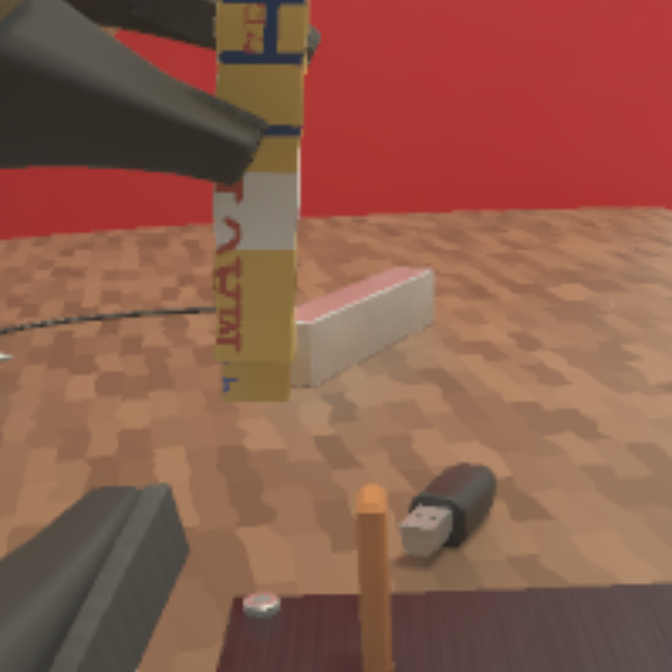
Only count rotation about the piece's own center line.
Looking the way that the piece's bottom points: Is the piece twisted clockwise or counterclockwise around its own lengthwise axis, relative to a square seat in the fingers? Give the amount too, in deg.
Counterclockwise, 13°
